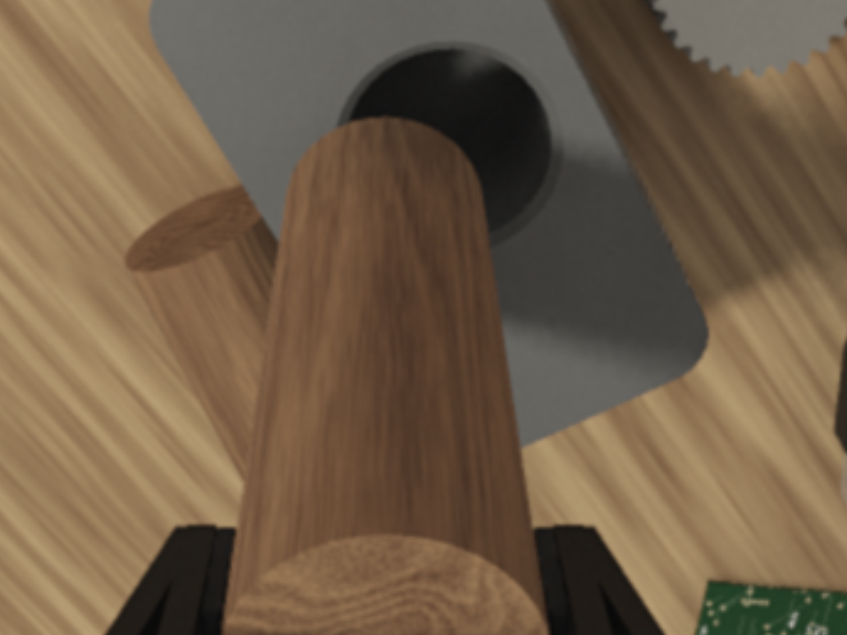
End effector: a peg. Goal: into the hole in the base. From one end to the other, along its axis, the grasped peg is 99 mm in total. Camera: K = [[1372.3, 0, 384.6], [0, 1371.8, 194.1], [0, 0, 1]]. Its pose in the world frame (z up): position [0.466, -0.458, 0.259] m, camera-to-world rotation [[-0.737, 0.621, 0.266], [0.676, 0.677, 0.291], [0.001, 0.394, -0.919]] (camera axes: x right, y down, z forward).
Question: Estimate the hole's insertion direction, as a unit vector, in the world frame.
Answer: [0.00, 0.00, -1.00]
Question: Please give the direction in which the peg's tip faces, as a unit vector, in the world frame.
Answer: [-0.03, -0.03, -1.00]
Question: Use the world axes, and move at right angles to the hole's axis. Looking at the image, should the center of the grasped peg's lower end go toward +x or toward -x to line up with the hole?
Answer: -x
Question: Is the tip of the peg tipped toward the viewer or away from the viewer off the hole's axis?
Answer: Toward
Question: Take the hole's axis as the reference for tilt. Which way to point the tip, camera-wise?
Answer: Away from the camera.
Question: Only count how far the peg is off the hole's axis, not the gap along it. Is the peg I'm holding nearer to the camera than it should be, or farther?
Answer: It's farther than it should be.
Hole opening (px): [448, 151]
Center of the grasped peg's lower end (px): [384, 208]
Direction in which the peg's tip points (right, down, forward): [0.00, -0.43, 0.90]
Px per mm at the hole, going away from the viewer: 5.8
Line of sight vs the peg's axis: 26 degrees
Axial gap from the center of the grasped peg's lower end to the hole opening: 3.5 mm
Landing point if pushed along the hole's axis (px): [384, 200]
